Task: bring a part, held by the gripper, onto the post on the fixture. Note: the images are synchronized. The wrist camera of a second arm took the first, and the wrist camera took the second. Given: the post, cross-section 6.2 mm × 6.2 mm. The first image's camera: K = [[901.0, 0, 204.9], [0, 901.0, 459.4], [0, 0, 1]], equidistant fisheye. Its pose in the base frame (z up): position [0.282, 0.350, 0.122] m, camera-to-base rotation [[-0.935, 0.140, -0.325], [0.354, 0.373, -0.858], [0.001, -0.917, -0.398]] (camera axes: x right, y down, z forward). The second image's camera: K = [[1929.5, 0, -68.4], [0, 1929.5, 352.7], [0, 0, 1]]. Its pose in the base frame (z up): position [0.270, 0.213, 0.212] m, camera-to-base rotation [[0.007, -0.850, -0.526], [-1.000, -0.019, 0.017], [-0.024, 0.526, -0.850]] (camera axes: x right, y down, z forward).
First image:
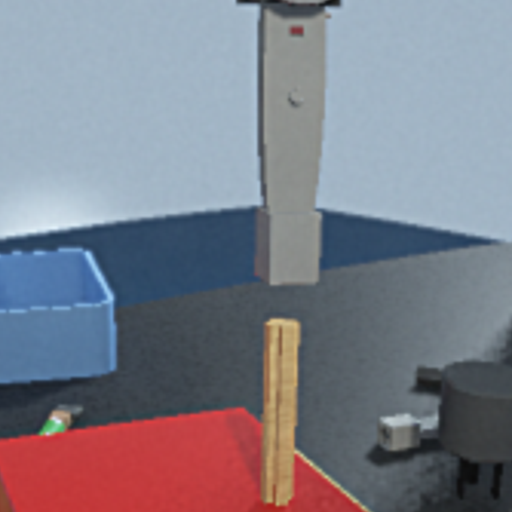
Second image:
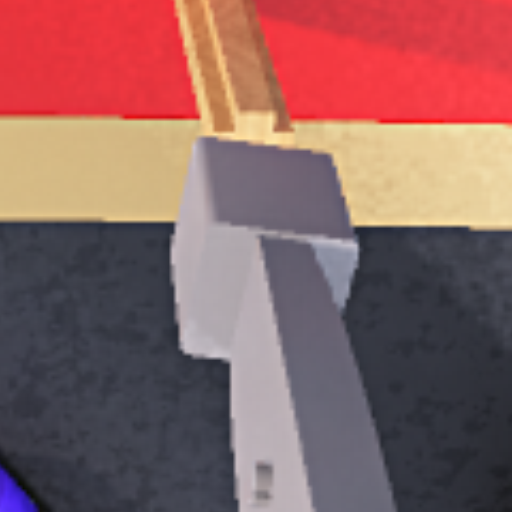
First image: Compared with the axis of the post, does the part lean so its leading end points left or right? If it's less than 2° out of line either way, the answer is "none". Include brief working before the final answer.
Leading end at (286, 279)
50 mm back along its center line: (292, 25)
If it were straight, that would be at (290, 26)
The difference has a component of 1.7 px right
At about 5.32 px/mm, that's 1.7 / 5.32 = 0.3 mm
Its tail end leans asin(0.3 / 50) = 0° that way
Final answer: none
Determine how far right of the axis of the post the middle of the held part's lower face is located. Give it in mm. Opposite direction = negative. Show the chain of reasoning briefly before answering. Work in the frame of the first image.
Leading end at (286, 279), post at (281, 322)
Gap along the axis ≈ 9.3 mm
Pushed straight on, it lands at (284, 324)
Its miss has a component of 3.1 px right
Scale that way ≈ 4.95 px/mm
Offset = 3.1 / 4.95 = 0.6 mm
Final answer: 0.6
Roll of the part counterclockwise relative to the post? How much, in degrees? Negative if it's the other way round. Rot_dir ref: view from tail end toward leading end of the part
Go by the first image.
-7
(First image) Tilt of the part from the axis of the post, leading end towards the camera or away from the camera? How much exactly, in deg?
2° away
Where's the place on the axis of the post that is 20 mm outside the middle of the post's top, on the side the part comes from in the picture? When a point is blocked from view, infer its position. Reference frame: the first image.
(284, 225)
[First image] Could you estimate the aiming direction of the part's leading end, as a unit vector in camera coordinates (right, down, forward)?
[0.00, 0.90, 0.43]
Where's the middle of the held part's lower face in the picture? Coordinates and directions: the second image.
(250, 205)
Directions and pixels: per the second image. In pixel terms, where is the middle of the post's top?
(252, 149)
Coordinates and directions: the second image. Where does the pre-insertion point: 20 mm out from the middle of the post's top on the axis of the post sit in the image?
(286, 276)
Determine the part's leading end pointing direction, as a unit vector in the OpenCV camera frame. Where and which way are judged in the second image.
[0.05, -0.52, 0.85]
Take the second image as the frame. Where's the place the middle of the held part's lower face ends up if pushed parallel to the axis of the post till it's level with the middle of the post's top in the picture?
(236, 150)
